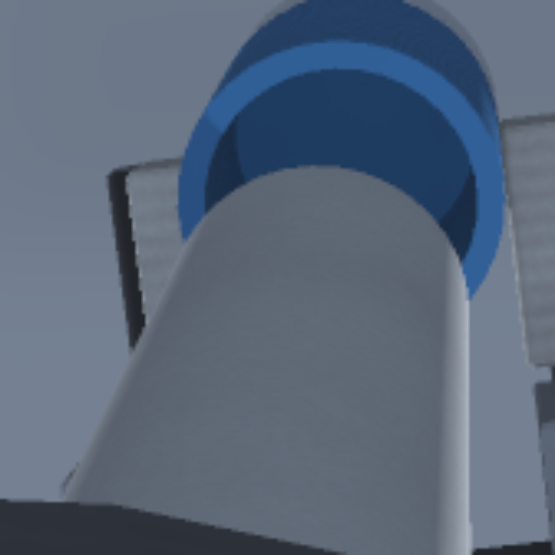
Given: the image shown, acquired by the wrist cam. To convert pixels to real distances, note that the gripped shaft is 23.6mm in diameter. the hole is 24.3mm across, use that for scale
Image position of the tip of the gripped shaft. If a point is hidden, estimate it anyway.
(320, 308)
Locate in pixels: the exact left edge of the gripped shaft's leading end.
(186, 308)
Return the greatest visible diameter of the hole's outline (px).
273
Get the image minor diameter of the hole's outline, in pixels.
263
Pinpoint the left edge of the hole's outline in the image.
(204, 203)
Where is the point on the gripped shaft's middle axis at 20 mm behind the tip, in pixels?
(303, 384)
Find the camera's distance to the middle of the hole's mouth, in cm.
20.8 cm
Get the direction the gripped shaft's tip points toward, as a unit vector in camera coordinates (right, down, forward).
[-0.01, -0.23, 0.97]
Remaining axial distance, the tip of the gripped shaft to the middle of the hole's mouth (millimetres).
Hard to tell from nearly end-on: probably 17 to 38 mm. A look from the side would settle it.
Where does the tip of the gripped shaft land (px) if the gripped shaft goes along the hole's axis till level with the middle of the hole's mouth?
(335, 237)
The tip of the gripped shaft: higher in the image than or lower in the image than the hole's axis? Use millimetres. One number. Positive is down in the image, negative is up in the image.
+3
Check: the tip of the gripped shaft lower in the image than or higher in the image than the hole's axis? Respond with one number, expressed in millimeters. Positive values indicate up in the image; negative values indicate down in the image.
-3
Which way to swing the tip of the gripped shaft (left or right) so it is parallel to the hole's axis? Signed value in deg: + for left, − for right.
0
